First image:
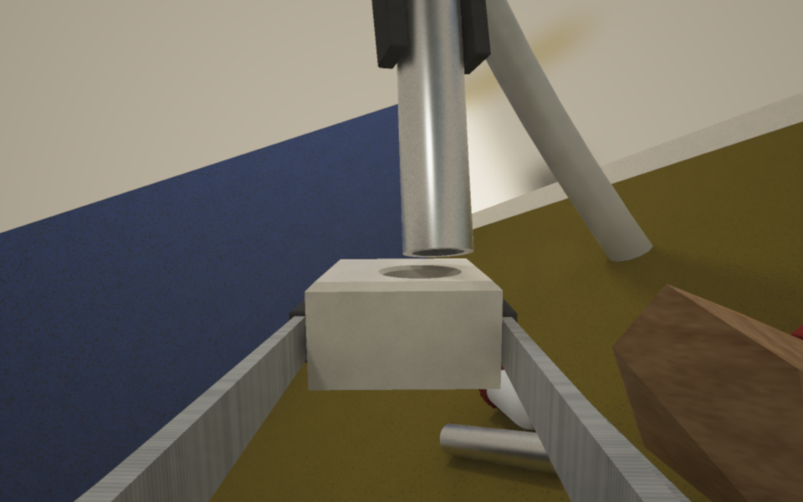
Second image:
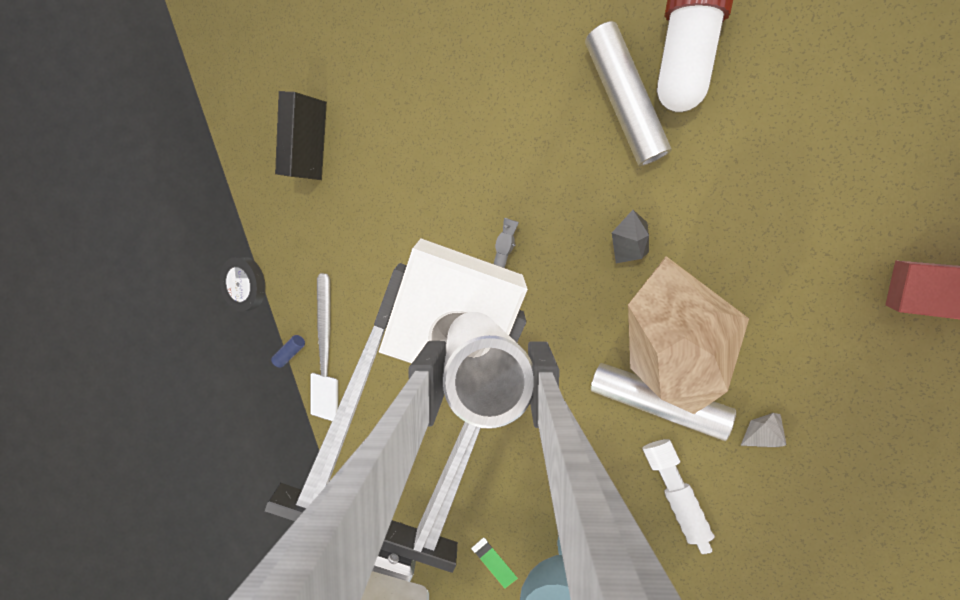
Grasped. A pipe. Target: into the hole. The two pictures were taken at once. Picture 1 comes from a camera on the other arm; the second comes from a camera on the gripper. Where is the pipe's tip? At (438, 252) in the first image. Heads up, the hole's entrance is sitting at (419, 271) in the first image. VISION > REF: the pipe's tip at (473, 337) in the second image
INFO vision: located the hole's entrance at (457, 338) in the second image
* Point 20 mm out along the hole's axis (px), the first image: (419, 197)
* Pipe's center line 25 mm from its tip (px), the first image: (434, 167)
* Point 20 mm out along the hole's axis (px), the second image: (454, 358)
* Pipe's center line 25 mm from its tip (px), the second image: (476, 346)
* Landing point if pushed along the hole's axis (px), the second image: (474, 333)
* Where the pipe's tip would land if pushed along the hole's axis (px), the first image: (438, 268)

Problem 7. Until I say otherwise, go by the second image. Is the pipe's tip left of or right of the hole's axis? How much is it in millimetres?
6 mm right

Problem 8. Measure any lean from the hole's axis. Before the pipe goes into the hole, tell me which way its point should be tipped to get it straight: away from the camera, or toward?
Toward

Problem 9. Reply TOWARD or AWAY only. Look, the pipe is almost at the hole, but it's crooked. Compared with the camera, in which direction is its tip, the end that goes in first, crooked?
AWAY

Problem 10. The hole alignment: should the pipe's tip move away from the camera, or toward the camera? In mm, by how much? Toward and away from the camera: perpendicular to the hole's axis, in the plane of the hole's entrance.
3 mm away

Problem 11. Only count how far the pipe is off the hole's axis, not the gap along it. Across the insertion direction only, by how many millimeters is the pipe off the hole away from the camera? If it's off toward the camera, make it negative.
-3 mm

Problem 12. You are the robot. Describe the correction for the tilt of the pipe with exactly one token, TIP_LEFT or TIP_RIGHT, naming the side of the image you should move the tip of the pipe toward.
TIP_RIGHT

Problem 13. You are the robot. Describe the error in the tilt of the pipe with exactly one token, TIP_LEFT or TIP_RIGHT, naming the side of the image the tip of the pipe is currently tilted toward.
TIP_LEFT

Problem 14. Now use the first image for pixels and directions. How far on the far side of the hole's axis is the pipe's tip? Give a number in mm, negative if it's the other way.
4

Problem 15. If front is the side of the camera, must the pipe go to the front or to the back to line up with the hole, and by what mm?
To the front, 4 mm.
